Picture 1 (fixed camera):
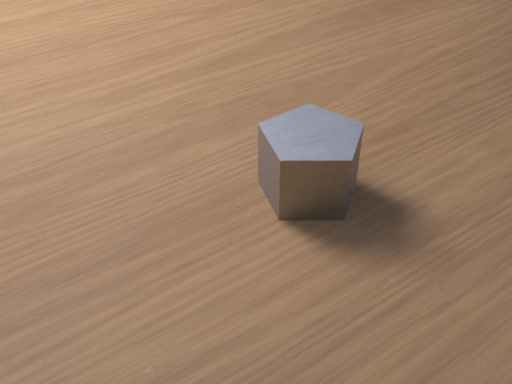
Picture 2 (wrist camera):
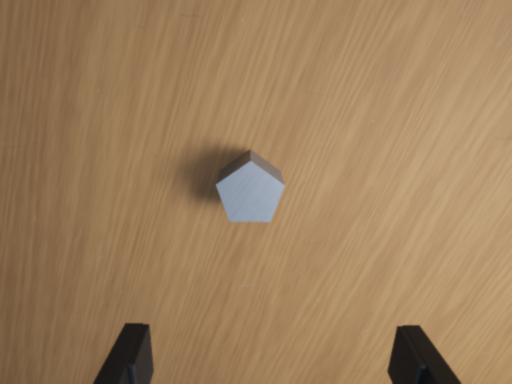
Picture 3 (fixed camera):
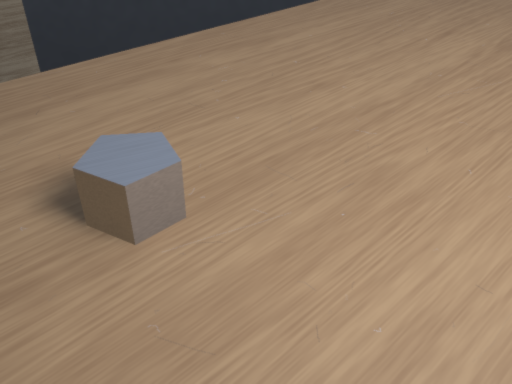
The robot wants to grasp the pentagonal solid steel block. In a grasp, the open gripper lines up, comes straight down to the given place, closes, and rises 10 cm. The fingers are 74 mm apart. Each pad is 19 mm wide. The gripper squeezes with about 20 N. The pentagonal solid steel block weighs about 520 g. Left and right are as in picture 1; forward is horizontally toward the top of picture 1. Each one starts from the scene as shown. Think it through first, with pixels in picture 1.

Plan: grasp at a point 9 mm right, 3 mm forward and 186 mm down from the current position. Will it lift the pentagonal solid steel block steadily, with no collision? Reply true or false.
Open fingertips: [242, 142] and [369, 196]
Their height above the table: 20 mm
Way in: clear.
The fingers overlap it by 16 mm from their tips.
Width at the pads: 52 mm
Once gripped, the pads press on it head-on.
Weight: about 520 g
Center of mass: [310, 163], 8 mm horizontally from the middle of where it's gripped
The pads can hold that.
Answer: true

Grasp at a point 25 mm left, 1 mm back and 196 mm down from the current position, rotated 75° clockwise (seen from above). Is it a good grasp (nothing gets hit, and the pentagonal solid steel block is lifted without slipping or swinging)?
Open fingertips: [202, 239] and [261, 150]
Their height above the table: 10 mm
Way in: clear.
The fingers overlap it by 27 mm from their tips.
They only catch its edge, so the first finger pushes it aside.
Answer: No
